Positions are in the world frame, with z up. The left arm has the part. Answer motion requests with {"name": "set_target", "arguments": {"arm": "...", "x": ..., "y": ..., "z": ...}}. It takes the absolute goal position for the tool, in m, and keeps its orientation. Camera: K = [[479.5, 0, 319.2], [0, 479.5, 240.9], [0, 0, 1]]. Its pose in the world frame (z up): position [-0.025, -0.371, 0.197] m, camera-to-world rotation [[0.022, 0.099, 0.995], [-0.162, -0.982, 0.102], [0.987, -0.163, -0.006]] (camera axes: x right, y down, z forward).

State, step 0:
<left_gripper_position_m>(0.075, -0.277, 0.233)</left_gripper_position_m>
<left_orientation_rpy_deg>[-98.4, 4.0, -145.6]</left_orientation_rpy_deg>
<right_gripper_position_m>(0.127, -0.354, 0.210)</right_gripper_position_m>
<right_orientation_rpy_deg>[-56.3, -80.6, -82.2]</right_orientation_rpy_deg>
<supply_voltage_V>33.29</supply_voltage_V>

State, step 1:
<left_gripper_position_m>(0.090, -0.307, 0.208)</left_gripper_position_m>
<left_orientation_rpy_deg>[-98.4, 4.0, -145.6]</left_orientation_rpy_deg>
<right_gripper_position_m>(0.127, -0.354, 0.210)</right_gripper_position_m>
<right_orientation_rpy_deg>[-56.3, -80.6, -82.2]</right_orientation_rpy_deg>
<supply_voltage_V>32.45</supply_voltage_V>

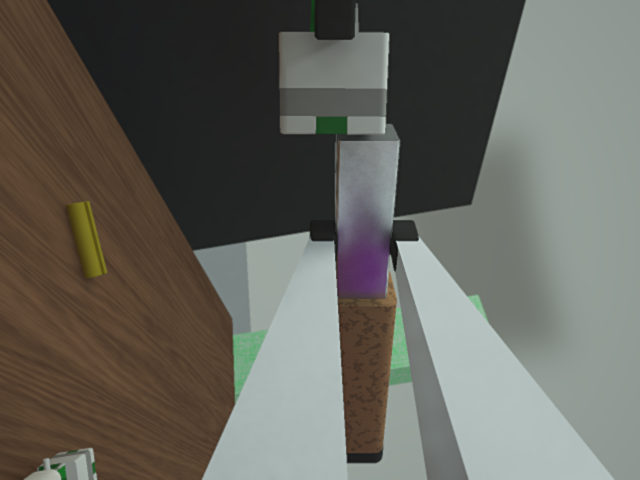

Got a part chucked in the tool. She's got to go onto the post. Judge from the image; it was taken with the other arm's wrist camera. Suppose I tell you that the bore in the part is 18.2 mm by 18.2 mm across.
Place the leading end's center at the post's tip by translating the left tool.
{"name": "set_target", "arguments": {"arm": "left", "x": 0.104, "y": -0.304, "z": 0.219}}

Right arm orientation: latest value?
[-56.3, -80.6, -82.2]

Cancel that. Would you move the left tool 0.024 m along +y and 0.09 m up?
{"name": "set_target", "arguments": {"arm": "left", "x": 0.090, "y": -0.283, "z": 0.298}}

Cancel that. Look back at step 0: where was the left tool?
(0.075, -0.277, 0.233)
